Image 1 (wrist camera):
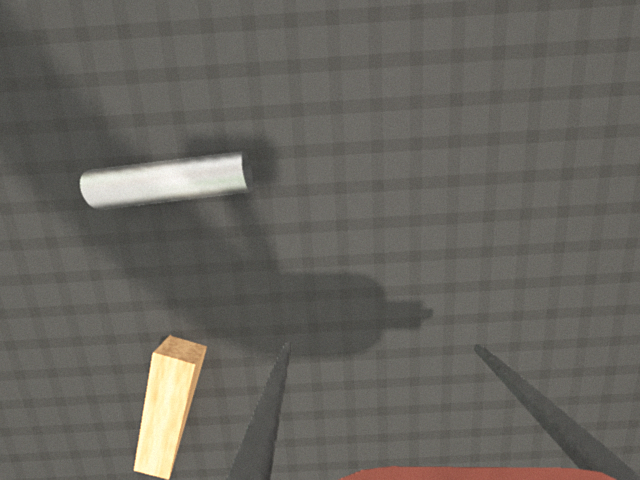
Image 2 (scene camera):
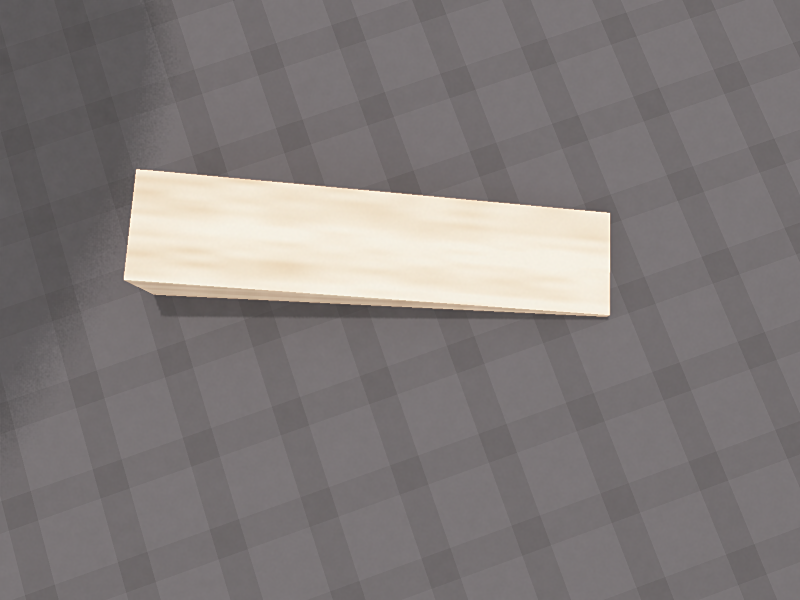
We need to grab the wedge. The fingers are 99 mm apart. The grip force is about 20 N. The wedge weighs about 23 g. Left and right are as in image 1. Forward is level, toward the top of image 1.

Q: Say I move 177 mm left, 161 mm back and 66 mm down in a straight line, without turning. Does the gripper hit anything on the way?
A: Yes
